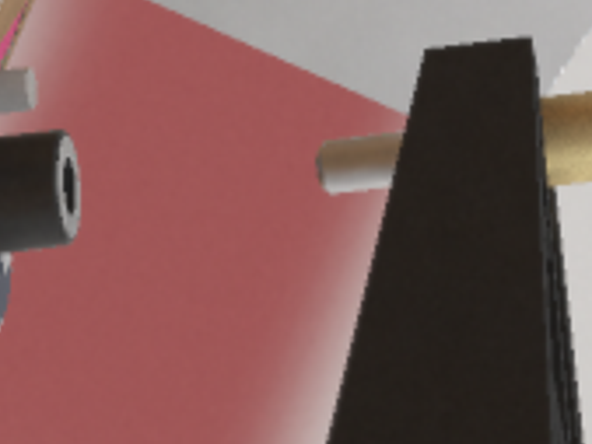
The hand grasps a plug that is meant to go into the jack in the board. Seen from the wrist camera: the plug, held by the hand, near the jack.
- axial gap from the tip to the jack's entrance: 26.2 mm
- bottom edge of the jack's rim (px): (70,215)
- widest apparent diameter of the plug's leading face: 37 px
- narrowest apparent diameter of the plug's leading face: 8 px
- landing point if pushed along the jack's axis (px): (61,199)
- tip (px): (320,167)
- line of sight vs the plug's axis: 78°
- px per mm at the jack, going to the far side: 2.0

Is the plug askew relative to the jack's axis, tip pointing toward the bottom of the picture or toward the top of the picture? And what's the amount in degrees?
0°
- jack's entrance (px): (69,186)

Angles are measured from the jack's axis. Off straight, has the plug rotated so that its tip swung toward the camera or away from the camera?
Away from the camera

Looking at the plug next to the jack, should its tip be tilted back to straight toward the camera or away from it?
Its tip should be tilted back toward the camera.

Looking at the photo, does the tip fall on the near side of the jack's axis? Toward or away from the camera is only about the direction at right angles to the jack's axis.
yes
